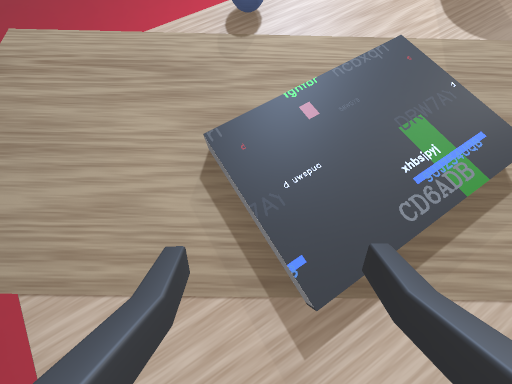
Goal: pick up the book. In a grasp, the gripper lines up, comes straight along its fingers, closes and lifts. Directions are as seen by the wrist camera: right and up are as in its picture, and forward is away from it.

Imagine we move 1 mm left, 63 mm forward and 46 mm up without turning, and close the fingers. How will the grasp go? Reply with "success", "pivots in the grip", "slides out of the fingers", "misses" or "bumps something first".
bumps something first

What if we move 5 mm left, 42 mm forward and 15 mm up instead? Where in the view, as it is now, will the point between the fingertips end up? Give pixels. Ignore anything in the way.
(261, 212)

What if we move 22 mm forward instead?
(272, 245)
